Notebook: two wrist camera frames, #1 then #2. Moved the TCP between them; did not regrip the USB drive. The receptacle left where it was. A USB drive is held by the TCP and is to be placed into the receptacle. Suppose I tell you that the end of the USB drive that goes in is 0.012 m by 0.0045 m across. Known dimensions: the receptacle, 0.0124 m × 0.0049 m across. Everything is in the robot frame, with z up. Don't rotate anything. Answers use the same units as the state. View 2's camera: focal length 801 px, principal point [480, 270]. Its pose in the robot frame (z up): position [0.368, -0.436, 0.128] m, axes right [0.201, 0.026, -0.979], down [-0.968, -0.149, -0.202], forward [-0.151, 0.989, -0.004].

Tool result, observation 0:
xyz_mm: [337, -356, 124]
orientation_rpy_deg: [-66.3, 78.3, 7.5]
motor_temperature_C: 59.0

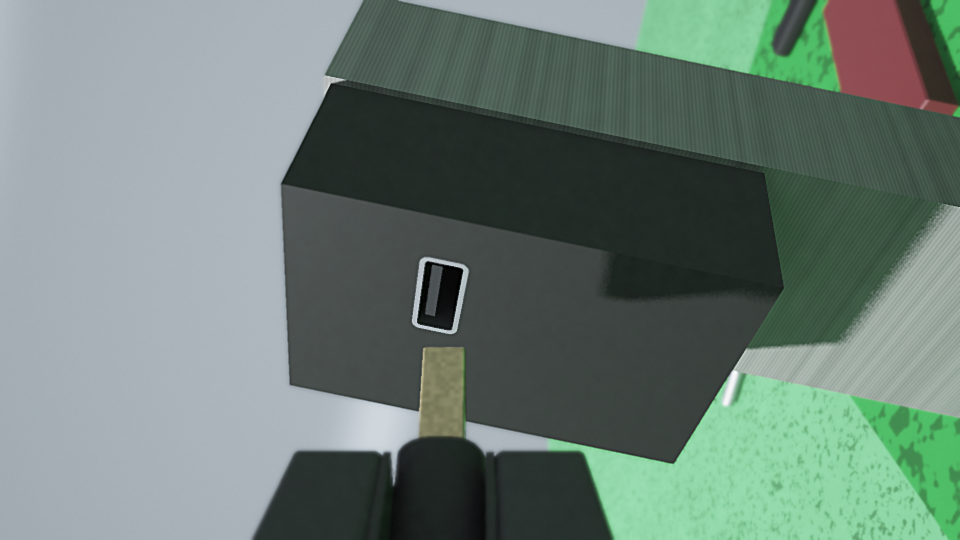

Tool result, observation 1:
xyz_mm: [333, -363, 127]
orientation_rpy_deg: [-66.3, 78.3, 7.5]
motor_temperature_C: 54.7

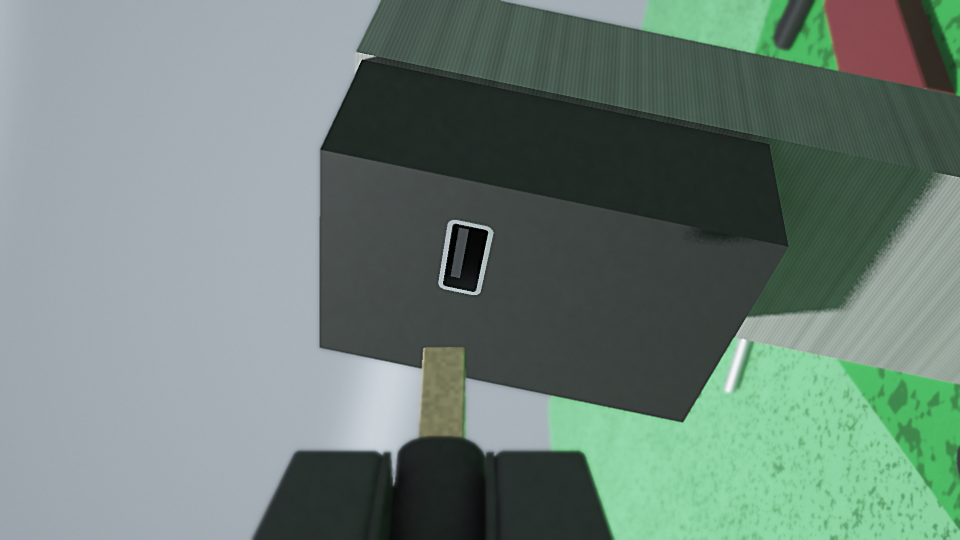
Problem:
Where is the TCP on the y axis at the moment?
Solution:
-363 mm
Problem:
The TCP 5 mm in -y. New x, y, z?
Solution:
[333, -368, 127]
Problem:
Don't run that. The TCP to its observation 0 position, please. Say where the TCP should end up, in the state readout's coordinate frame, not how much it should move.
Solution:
[337, -356, 124]
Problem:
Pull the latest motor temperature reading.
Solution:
54.7 C
